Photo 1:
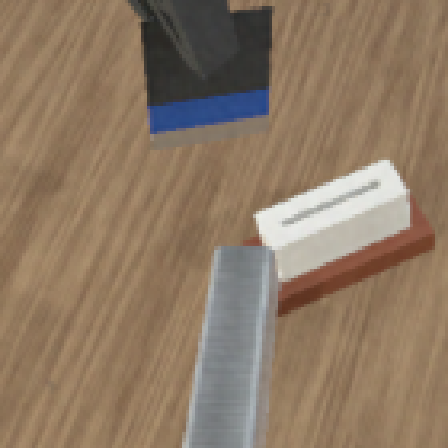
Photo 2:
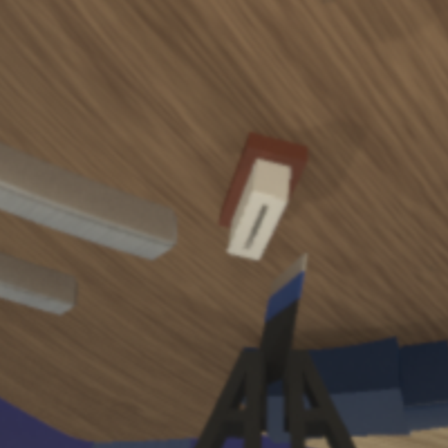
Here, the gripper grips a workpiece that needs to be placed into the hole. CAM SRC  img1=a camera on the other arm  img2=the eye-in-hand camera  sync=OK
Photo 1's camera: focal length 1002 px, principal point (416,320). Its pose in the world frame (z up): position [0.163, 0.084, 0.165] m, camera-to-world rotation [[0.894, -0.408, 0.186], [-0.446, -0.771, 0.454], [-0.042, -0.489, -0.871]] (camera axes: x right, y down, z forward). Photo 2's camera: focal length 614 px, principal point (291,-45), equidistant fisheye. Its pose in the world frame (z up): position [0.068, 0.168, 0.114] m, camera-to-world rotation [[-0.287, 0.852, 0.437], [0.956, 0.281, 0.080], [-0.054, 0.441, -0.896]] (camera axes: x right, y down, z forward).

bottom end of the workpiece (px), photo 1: (210,140)
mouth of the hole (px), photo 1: (331,202)
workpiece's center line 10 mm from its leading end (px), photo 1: (209,96)
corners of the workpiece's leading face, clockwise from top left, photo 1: (153,148), (265,129), (266,132), (154,151)
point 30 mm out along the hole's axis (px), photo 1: (309,89)
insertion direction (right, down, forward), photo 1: [0.04, 0.49, 0.87]
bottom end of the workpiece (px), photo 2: (288,268)
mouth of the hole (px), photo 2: (255,229)
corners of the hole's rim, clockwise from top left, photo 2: (263,205), (269,206), (249,250), (243,249)
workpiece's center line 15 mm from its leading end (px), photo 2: (276,333)
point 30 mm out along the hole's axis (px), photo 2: (243,330)
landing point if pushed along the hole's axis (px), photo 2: (294,193)
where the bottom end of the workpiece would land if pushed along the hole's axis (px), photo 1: (237,217)
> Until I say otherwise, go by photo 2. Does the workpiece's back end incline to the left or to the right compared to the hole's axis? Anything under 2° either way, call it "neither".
left
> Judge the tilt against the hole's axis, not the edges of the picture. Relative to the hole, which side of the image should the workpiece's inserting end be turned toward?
Left
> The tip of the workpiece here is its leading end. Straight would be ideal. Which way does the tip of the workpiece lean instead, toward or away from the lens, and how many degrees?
Toward the lens, 10°
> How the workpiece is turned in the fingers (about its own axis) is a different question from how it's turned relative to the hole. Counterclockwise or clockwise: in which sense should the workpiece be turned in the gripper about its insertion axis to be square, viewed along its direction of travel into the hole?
Counterclockwise
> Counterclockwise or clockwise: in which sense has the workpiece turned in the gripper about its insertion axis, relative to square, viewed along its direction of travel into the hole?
Clockwise
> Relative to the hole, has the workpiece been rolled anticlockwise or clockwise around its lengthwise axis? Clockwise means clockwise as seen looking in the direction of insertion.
clockwise
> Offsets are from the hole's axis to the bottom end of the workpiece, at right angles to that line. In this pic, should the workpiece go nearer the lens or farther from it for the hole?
Farther
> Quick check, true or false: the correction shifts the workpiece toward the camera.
False
